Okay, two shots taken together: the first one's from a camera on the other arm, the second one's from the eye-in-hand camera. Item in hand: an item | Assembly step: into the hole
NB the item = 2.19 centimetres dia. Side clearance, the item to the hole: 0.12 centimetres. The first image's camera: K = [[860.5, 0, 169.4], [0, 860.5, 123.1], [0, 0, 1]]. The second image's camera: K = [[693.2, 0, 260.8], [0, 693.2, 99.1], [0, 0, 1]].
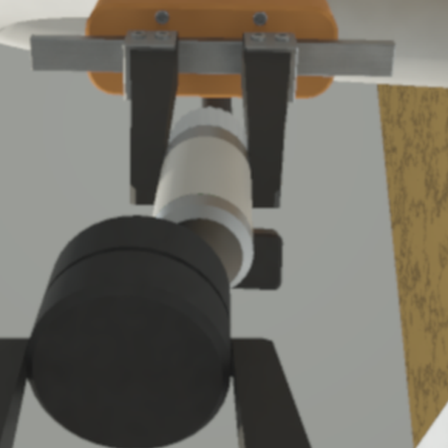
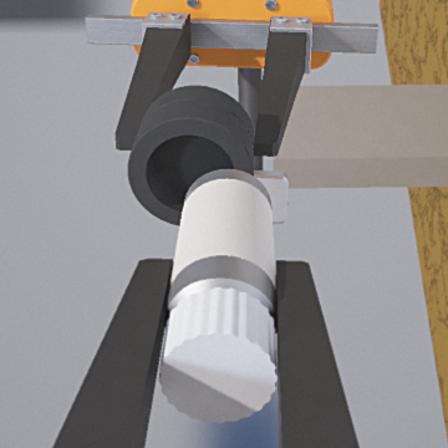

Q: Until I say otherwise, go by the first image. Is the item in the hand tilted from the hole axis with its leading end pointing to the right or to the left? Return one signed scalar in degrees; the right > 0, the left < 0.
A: -1

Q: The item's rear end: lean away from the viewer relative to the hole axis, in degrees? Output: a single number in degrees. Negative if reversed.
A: 0

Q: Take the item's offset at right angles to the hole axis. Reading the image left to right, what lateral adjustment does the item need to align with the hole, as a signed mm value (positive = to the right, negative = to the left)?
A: -11 mm
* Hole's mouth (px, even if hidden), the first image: (140, 293)
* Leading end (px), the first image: (199, 256)
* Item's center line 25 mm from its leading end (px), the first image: (203, 200)
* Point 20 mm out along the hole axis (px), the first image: (148, 239)
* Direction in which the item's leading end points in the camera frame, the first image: [-0.07, 0.38, -0.92]
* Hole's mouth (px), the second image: (190, 175)
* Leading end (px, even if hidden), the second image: (228, 203)
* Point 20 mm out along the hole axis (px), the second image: (182, 215)
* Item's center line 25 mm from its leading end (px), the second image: (224, 263)
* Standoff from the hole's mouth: 15 mm
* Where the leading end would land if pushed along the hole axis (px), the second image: (230, 174)
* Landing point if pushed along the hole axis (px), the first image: (197, 297)

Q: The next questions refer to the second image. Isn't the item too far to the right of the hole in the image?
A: Yes

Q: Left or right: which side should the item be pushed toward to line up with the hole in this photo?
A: left
